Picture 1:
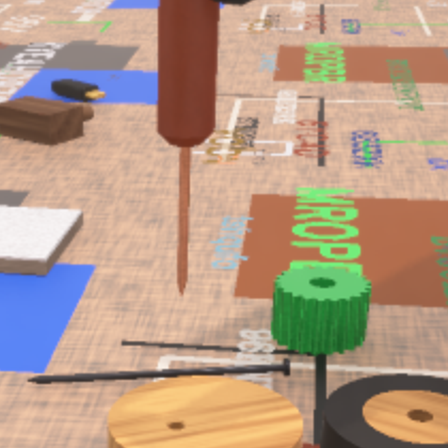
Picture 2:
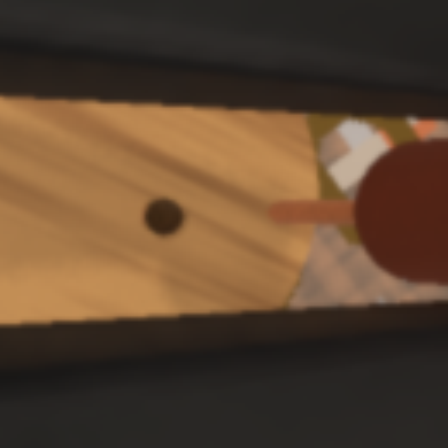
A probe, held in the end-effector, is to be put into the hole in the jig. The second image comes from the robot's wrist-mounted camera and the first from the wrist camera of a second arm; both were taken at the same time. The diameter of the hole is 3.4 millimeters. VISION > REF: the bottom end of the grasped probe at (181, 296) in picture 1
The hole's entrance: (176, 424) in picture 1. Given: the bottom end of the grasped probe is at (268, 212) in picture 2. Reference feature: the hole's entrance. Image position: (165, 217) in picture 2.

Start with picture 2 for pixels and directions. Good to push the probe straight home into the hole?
Yes. It's lined up and straight, so guide it straight in.
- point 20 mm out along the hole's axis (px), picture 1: (178, 331)
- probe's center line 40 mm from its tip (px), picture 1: (187, 68)
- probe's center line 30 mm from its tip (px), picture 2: (425, 211)
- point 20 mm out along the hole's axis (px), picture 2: (240, 217)
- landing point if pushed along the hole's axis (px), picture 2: (163, 213)
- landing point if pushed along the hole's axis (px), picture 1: (178, 424)
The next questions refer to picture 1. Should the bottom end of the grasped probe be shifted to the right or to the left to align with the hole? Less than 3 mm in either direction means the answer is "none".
none
